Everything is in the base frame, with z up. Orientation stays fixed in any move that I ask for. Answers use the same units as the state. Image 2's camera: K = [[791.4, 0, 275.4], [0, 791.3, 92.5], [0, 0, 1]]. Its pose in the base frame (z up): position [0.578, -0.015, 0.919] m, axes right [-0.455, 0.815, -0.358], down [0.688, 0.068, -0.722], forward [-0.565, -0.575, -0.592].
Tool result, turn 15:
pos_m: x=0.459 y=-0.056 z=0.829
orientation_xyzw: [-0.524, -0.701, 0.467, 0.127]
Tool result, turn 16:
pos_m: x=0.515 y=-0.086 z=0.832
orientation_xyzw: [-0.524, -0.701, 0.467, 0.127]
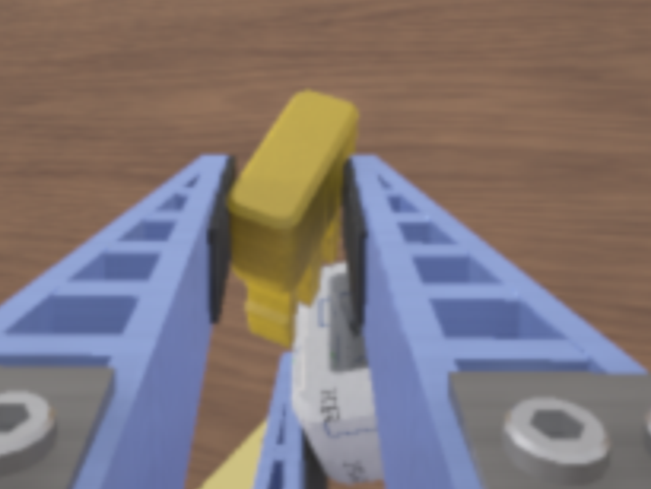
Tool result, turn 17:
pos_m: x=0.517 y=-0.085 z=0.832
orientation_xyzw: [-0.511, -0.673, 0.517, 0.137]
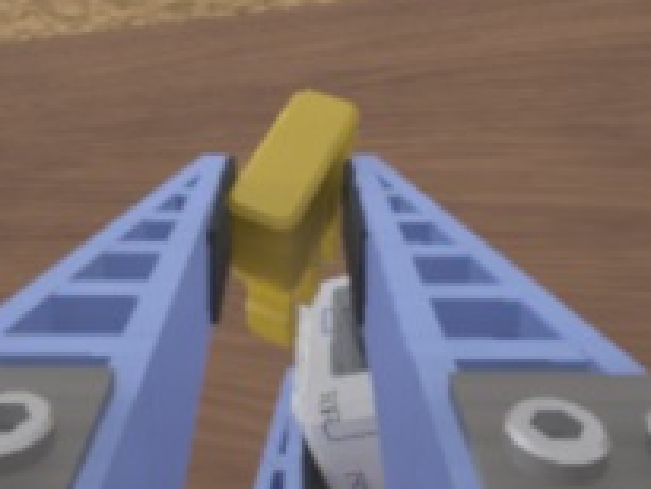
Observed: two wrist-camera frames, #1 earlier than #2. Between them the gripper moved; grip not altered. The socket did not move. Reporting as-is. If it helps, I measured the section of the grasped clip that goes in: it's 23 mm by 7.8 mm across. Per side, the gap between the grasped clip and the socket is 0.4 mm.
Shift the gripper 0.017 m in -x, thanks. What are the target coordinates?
x=0.500 y=-0.085 z=0.832

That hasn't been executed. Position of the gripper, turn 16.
x=0.515 y=-0.086 z=0.832

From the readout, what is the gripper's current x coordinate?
0.517
